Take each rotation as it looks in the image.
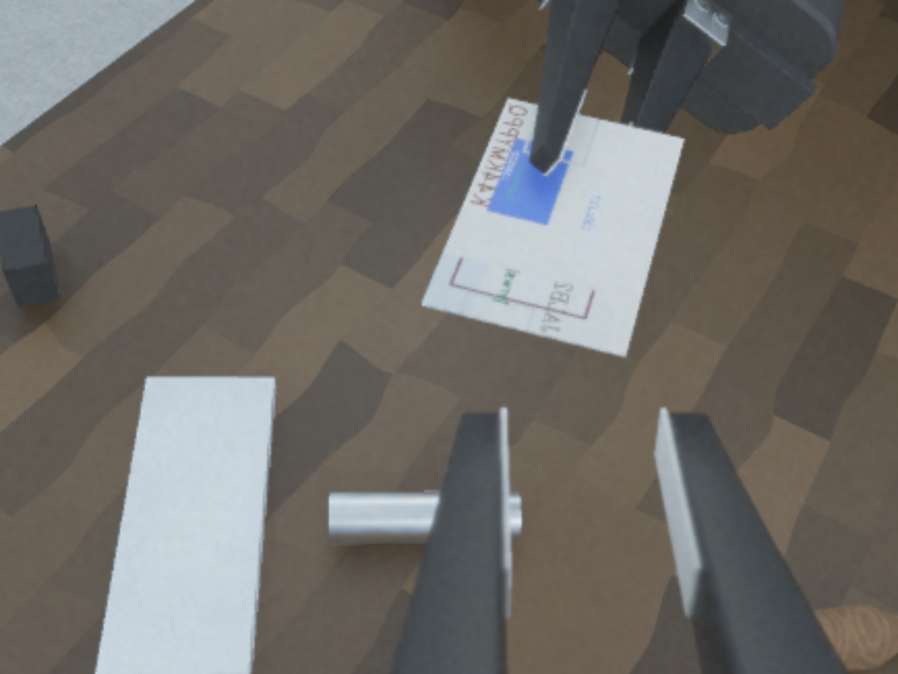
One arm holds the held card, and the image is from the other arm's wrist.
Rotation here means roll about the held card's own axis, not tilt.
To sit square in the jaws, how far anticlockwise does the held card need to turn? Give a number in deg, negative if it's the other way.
-27

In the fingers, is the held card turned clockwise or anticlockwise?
Anticlockwise
